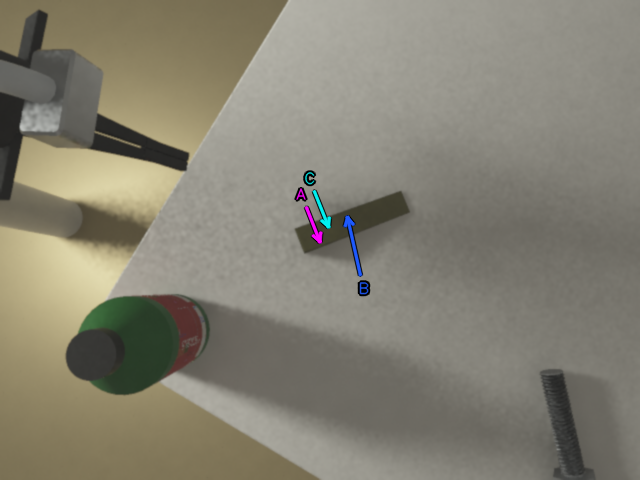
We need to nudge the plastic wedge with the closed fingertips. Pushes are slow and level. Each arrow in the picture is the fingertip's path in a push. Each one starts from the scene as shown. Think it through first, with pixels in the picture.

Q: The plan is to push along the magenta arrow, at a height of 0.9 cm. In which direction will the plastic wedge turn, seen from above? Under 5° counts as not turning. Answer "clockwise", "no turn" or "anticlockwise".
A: Center of mass: (339, 226)
Path: (306, 207) to (319, 241)
Looking along the push, its line passes 2.2 cm right of the center of mass.
Pushing on the right turns it counterclockwise.
Answer: anticlockwise

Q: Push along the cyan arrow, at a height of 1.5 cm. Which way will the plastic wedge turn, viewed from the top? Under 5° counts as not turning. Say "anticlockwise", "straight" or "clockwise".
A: Center of mass: (339, 226)
Path: (314, 191) to (328, 226)
Looking along the push, its line passes 1.0 cm right of the center of mass.
Pushing on the right turns it counterclockwise.
Answer: anticlockwise
